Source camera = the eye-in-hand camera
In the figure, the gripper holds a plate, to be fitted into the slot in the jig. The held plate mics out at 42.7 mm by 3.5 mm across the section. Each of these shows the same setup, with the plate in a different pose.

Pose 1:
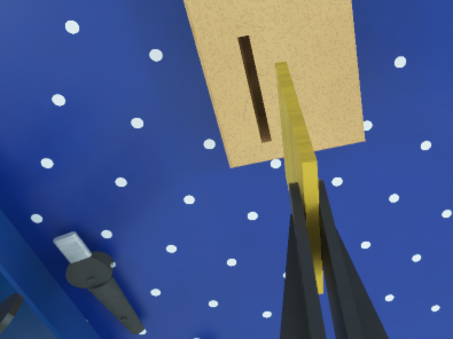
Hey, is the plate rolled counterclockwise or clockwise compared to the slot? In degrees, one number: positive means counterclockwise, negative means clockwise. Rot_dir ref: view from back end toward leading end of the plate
-5
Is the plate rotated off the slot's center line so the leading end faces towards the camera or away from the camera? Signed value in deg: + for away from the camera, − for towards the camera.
-2
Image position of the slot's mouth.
(255, 92)

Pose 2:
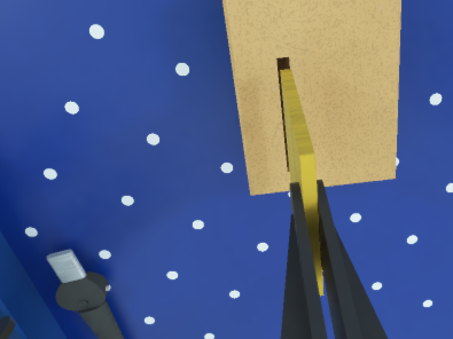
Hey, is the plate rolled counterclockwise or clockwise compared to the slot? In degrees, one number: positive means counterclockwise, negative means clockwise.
0
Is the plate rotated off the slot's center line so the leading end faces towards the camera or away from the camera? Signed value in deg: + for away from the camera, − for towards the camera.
0
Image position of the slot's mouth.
(288, 117)

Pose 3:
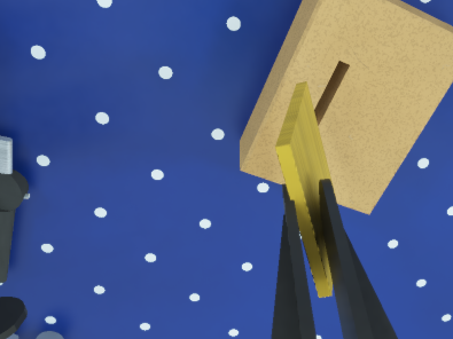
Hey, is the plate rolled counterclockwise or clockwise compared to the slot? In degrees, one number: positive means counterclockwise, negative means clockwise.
39
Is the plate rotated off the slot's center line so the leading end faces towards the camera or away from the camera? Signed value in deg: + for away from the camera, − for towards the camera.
9
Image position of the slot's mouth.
(316, 117)

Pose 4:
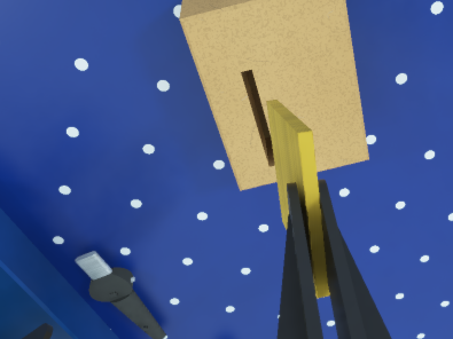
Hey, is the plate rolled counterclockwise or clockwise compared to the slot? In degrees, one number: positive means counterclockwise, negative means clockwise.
-8
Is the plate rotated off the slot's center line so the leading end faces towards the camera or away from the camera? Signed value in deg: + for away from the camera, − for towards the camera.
19
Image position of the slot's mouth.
(261, 121)

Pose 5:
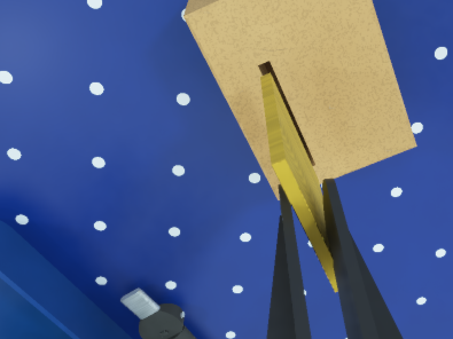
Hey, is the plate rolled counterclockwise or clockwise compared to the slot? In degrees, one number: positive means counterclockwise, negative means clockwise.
0
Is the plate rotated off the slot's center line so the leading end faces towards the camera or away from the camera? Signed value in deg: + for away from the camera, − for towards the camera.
0
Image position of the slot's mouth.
(288, 118)

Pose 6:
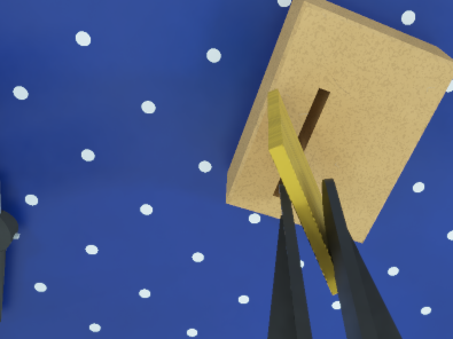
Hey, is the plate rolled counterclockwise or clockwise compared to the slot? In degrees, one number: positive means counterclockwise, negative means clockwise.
43
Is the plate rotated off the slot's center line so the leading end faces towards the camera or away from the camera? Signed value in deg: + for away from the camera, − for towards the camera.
6
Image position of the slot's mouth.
(300, 146)

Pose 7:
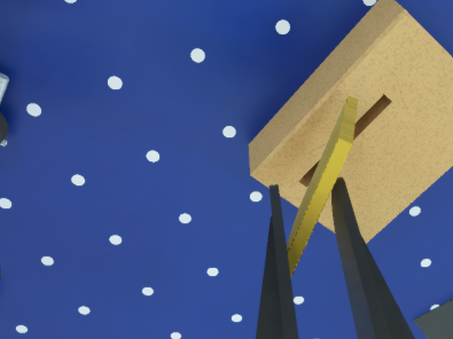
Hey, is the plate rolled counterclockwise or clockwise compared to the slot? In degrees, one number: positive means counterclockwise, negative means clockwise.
20
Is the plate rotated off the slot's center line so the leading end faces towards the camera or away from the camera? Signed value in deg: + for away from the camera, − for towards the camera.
16
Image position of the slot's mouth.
(343, 142)

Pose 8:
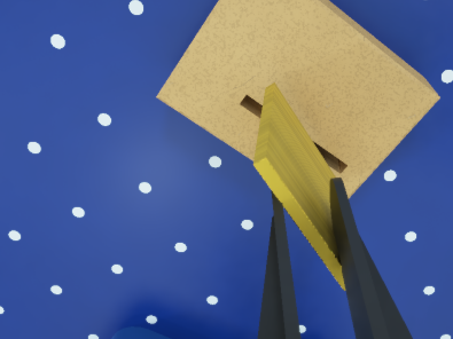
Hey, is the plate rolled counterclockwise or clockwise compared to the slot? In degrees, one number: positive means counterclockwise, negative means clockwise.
-22
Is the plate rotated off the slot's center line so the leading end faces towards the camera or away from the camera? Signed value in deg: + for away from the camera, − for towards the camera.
-1
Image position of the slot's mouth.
(295, 135)
